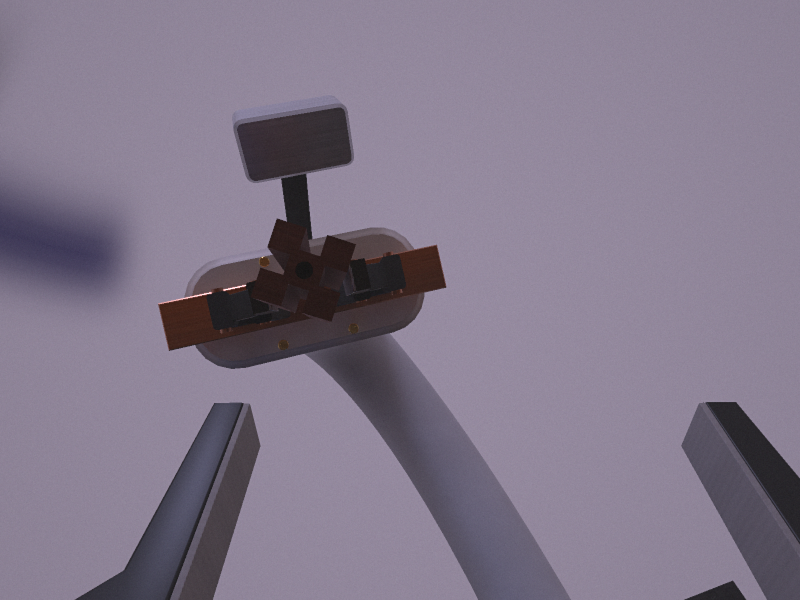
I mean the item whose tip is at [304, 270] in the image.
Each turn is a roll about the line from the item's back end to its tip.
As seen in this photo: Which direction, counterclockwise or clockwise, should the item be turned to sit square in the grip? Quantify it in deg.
Counterclockwise, 30 degrees
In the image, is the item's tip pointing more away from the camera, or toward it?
Toward
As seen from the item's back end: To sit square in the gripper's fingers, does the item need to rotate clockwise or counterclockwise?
Clockwise
